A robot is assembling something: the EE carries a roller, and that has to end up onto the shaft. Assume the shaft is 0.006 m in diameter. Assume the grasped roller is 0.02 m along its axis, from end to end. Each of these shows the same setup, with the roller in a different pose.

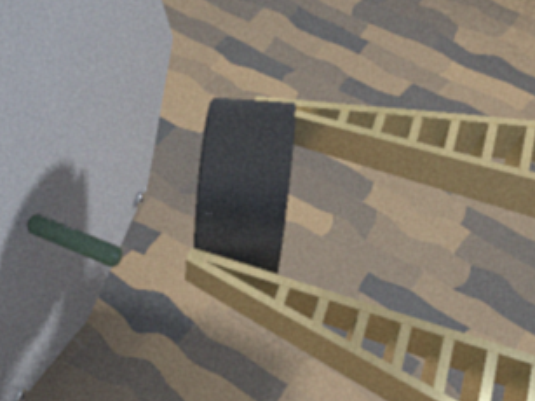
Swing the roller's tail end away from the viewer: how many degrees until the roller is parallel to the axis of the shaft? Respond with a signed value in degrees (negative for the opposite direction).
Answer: -6
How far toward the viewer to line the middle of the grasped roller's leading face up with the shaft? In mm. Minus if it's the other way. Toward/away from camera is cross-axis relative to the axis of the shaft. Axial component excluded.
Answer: -3.8

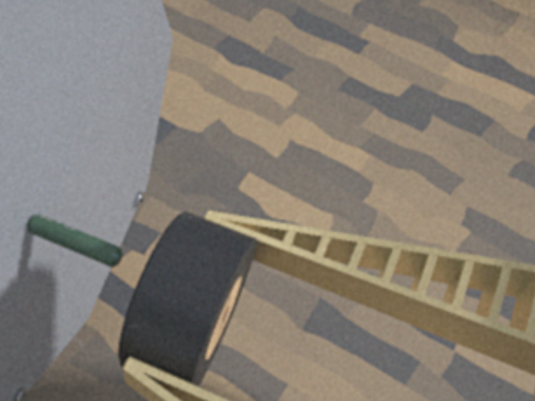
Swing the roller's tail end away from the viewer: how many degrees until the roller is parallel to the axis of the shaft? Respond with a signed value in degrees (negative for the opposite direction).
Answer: -1
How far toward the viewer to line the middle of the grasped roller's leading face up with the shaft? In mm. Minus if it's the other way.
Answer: 2.3

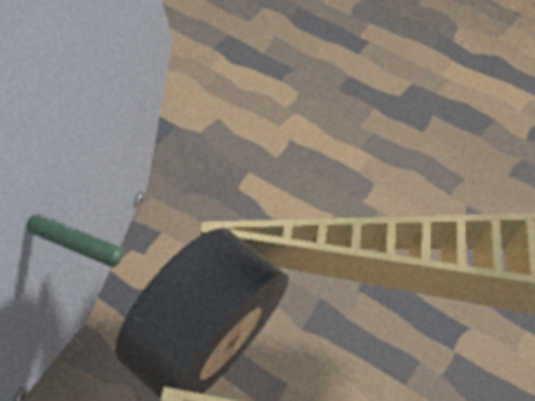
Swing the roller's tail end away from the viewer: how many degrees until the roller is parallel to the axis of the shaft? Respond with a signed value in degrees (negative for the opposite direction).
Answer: 7
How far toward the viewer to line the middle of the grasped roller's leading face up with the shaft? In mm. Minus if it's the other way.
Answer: 1.1

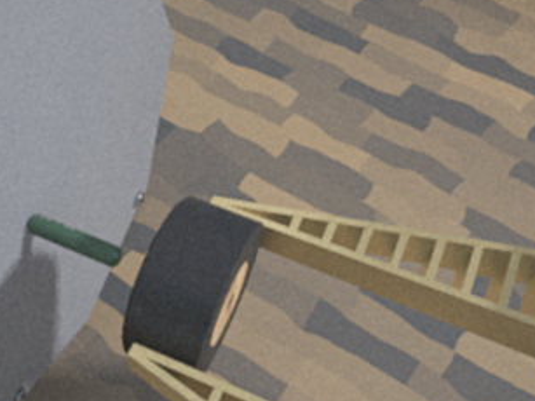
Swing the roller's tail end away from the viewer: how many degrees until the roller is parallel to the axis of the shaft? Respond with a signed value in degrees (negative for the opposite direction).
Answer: 0
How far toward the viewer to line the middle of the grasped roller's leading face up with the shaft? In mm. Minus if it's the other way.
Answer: 0.0

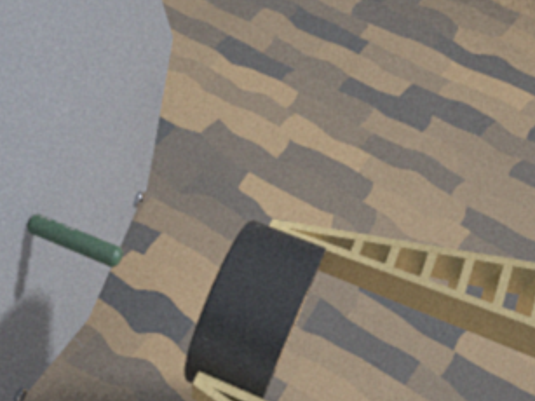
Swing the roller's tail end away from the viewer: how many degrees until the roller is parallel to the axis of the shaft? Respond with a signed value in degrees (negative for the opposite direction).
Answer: 0
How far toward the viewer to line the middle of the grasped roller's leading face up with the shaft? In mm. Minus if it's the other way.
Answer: 0.2

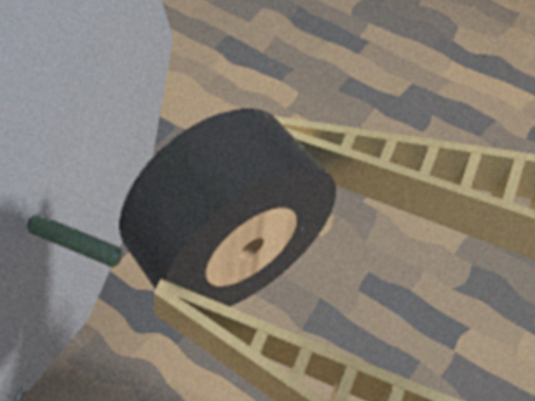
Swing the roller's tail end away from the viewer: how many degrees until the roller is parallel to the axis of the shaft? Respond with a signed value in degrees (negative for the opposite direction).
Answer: 22
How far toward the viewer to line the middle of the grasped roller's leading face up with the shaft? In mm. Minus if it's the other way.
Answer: -18.8

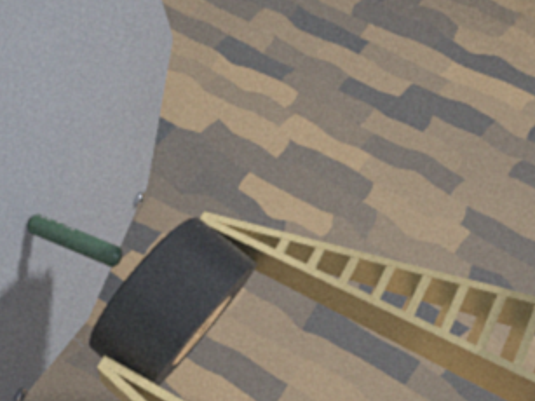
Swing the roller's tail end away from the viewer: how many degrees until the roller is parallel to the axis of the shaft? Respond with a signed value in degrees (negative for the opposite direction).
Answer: -3
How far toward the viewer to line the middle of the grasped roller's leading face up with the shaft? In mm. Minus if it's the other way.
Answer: 0.7

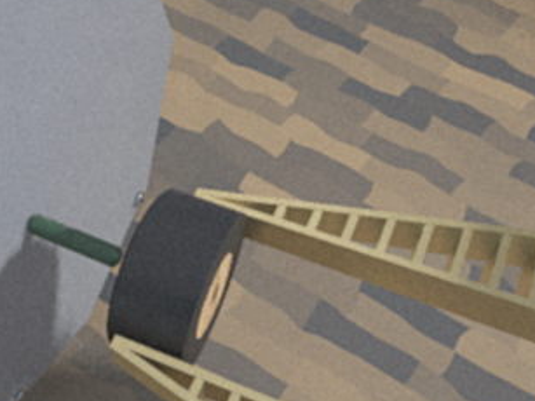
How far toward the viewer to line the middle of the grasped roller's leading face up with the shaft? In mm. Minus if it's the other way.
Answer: -1.2
